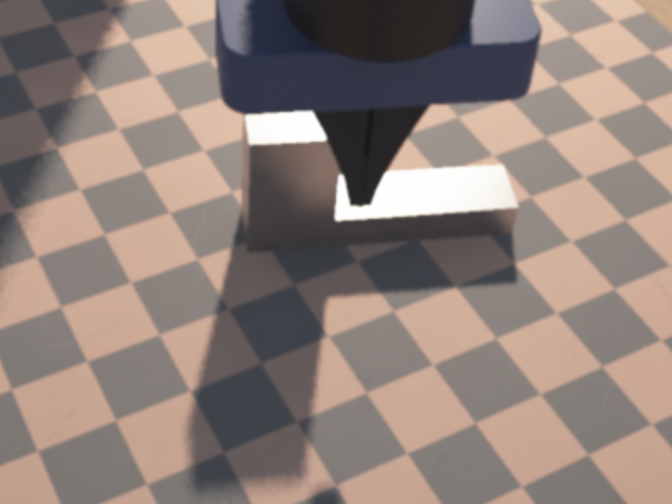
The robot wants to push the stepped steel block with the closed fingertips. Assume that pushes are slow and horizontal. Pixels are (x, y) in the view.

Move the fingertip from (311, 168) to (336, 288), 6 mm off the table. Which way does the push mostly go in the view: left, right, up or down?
down

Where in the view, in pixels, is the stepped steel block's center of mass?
(337, 186)

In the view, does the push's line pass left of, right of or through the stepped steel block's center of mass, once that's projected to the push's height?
Left of it

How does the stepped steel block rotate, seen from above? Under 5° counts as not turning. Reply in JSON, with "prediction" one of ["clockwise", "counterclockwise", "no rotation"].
{"prediction": "counterclockwise"}
